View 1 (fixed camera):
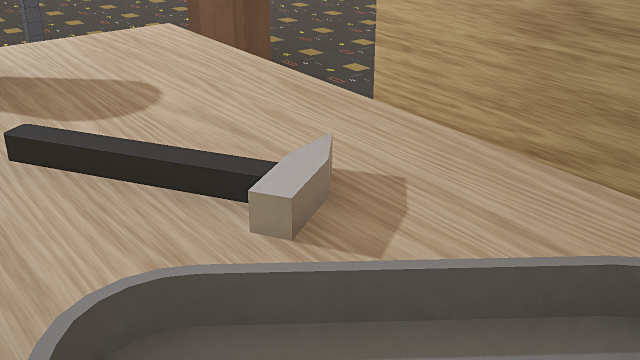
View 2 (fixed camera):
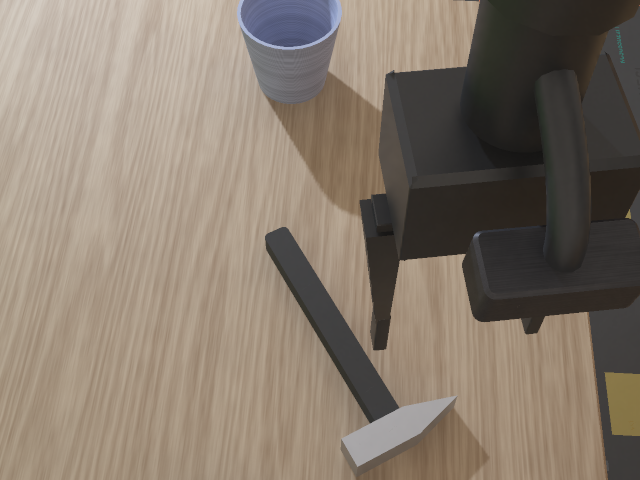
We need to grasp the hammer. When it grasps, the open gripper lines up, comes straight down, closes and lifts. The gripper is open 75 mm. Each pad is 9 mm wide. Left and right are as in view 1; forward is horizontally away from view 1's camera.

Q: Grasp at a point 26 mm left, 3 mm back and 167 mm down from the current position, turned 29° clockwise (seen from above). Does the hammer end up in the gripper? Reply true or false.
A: true
